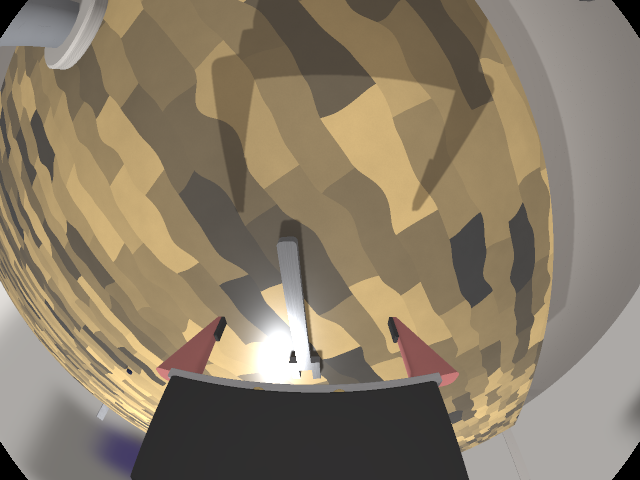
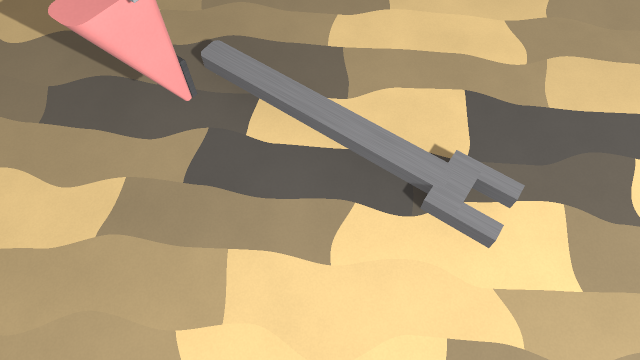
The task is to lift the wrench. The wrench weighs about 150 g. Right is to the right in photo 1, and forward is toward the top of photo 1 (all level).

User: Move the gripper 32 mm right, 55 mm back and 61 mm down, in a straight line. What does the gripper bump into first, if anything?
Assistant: The table

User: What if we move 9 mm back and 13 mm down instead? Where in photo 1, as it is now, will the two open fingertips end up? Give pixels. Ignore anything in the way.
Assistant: (234, 316) and (381, 316)

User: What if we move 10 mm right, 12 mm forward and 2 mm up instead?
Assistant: (235, 308) and (407, 306)

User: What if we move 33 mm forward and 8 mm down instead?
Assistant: (218, 270) and (393, 269)

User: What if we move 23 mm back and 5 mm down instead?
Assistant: (235, 337) and (380, 338)

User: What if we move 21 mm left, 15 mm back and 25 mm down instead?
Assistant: (215, 310) and (349, 313)

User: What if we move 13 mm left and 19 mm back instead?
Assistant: (216, 337) and (364, 341)

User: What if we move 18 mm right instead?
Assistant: (251, 321) and (413, 318)

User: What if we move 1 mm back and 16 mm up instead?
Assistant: (219, 337) and (393, 338)
